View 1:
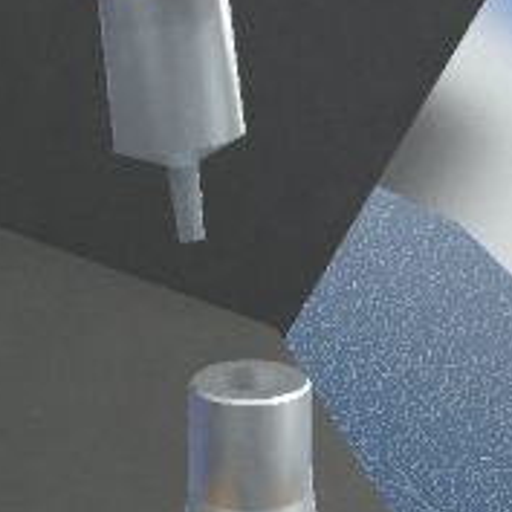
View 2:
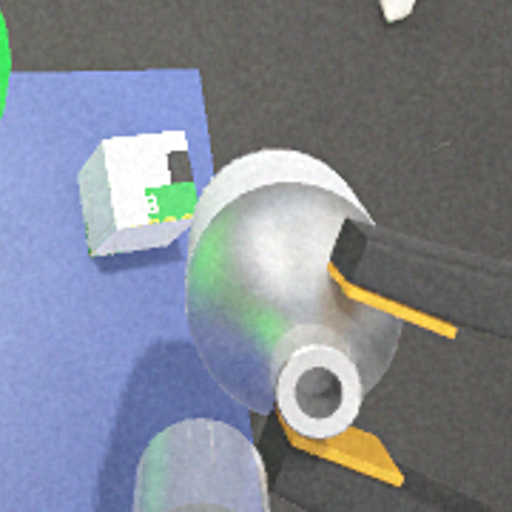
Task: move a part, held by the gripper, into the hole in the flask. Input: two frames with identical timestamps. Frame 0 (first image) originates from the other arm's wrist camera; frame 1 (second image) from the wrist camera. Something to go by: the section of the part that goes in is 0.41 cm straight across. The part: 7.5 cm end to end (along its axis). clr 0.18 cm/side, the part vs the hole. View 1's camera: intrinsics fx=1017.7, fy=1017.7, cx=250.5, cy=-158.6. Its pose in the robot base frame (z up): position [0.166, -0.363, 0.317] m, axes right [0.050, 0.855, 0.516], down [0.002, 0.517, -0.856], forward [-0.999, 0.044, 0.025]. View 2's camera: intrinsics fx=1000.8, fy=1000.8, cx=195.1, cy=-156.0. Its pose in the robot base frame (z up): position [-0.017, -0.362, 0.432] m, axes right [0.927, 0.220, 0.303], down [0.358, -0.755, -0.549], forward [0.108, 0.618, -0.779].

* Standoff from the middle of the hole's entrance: 12 mm
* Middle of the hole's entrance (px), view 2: x=318, y=393
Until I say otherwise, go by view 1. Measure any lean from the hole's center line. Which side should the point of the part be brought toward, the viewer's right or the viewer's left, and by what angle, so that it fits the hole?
The viewer's left, 7°
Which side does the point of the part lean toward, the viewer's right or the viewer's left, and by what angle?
The viewer's right, 7°
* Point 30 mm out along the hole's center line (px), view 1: x=249, y=110
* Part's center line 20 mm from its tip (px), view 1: x=173, y=87
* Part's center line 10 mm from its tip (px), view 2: x=200, y=470
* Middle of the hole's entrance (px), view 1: x=250, y=378
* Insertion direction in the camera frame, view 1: [0.00, 0.99, -0.17]
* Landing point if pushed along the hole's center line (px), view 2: x=201, y=396
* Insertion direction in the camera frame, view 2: [0.02, 0.15, 0.99]
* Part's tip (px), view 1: x=191, y=238
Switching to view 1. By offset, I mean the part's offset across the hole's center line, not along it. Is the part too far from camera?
Yes
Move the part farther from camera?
No
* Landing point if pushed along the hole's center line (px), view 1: x=190, y=334
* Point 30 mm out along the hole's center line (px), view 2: x=343, y=484
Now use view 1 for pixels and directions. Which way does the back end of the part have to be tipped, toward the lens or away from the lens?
Away from the lens
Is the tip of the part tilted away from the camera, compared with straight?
Yes
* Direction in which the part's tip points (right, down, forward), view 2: [0.00, 0.01, 1.00]
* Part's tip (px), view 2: x=200, y=428
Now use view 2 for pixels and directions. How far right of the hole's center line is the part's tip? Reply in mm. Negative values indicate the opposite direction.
-19
